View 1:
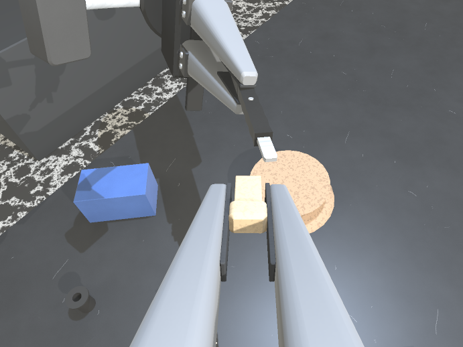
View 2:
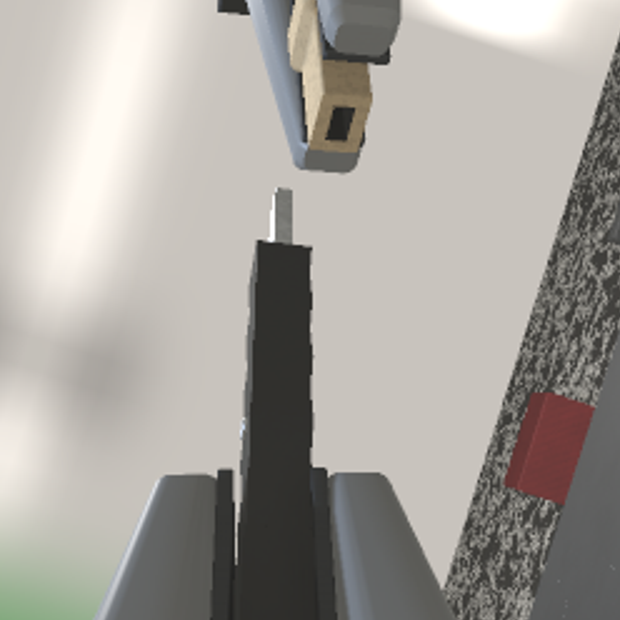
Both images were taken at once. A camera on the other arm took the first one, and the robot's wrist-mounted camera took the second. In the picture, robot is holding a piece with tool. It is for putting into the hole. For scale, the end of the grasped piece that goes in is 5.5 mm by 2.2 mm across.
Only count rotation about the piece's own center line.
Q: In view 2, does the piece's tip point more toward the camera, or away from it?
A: away
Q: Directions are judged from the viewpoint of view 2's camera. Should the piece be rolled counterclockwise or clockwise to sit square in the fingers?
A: counterclockwise
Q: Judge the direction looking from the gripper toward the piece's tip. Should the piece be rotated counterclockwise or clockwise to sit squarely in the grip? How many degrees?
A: counterclockwise, 9°
